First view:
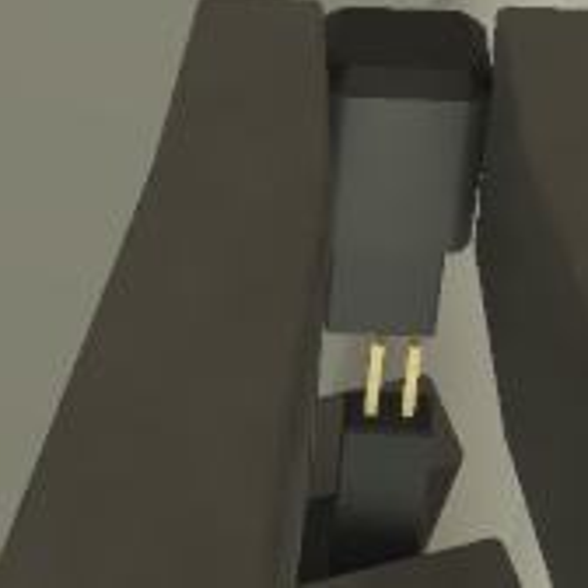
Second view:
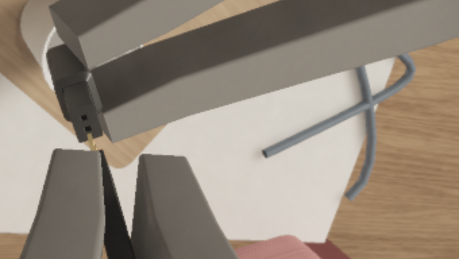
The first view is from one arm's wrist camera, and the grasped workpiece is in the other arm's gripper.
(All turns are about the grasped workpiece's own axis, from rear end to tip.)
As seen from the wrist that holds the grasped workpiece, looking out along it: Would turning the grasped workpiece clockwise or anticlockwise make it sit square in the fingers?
Clockwise
